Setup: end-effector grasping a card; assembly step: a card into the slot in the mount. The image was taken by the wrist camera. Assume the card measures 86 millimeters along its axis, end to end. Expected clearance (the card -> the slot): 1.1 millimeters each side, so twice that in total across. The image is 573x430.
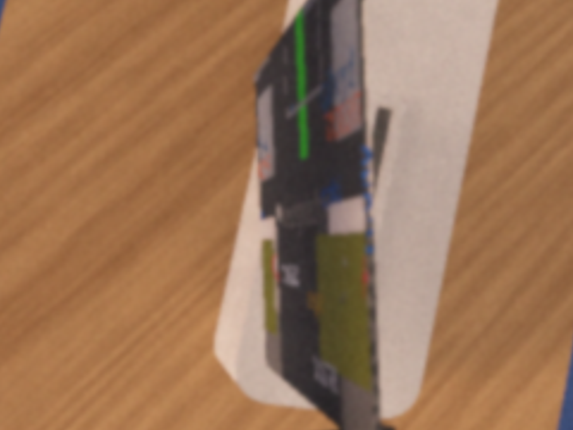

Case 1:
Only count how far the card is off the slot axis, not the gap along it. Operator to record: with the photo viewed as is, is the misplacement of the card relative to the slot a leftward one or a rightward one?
Leftward

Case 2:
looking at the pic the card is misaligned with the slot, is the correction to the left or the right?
to the right

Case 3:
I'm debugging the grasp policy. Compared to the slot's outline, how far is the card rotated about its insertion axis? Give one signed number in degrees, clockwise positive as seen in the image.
-14°

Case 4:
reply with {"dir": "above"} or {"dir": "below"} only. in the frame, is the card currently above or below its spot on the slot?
{"dir": "above"}
